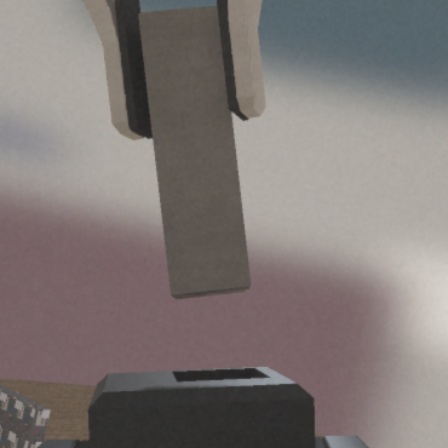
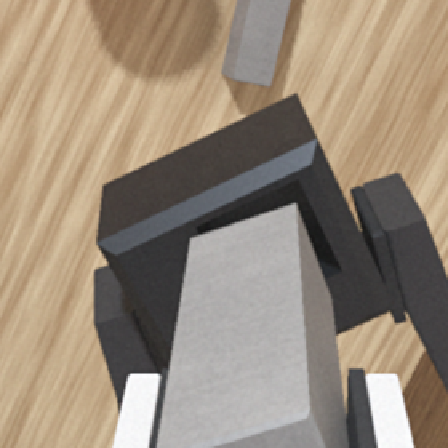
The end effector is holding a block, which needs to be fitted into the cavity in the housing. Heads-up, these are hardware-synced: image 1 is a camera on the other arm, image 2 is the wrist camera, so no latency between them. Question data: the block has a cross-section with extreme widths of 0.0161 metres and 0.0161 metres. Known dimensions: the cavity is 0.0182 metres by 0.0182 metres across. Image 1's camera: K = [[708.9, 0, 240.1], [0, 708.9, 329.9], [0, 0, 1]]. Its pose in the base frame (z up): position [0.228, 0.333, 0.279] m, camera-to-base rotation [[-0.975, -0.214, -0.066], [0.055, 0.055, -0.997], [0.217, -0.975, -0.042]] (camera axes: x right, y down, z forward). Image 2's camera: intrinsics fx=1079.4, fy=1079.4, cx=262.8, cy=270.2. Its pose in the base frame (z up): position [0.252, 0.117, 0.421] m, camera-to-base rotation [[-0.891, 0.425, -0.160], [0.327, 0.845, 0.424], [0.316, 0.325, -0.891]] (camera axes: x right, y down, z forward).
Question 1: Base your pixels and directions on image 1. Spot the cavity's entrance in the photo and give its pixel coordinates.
(218, 374)
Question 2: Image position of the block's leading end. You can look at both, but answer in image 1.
(210, 294)
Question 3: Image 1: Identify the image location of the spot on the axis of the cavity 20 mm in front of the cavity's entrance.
(216, 276)
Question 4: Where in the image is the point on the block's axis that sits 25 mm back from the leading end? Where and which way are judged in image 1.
(196, 175)
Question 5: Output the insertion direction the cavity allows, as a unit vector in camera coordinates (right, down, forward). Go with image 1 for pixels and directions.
[0.02, 1.00, 0.06]
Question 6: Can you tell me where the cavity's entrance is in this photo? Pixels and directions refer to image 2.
(270, 249)
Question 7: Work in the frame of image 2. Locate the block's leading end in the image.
(262, 267)
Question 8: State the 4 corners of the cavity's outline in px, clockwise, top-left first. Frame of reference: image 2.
(195, 227), (298, 178), (342, 271), (243, 316)
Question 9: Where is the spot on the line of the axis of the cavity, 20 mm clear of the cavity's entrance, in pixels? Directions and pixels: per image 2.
(283, 304)
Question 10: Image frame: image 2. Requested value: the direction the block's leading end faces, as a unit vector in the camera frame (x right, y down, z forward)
[0.00, -0.41, 0.91]
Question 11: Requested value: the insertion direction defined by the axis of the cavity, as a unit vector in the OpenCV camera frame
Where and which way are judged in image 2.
[-0.09, -0.42, 0.90]
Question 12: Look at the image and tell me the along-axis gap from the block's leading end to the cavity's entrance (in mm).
16.3
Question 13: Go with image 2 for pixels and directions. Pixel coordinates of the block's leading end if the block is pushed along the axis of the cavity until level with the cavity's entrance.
(252, 225)
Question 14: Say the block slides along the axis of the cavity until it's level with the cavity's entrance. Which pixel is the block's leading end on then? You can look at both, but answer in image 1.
(212, 371)
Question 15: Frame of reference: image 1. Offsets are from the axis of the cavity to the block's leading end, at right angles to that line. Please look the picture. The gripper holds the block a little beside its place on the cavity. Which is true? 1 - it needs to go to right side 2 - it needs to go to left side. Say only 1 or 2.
1
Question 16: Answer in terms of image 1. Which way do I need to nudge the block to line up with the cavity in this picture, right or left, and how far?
Right, 1.3 mm
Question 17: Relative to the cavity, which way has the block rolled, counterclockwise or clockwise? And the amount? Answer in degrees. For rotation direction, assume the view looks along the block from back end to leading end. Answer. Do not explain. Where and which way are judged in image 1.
5 deg clockwise
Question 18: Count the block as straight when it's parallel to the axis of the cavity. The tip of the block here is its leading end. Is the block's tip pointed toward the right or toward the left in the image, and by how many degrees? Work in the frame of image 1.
Toward the right, 5°
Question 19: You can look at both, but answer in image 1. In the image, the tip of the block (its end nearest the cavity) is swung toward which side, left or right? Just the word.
right
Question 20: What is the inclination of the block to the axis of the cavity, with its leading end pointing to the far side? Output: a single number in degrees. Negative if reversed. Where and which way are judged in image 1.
-2
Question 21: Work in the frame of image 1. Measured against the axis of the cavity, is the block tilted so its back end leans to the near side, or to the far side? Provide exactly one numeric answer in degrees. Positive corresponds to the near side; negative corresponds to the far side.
-2
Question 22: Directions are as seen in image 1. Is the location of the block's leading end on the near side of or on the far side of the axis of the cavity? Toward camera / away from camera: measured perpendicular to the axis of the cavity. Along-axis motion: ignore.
far side
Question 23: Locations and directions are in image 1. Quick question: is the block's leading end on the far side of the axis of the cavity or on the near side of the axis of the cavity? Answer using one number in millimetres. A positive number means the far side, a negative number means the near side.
5.1
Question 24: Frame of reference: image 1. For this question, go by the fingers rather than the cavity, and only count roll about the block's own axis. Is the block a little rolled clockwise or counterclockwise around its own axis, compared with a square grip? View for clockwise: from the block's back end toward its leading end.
counterclockwise
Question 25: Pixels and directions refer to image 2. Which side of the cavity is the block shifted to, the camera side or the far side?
The camera side, 4.9 mm.
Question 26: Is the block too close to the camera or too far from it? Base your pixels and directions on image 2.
Too close
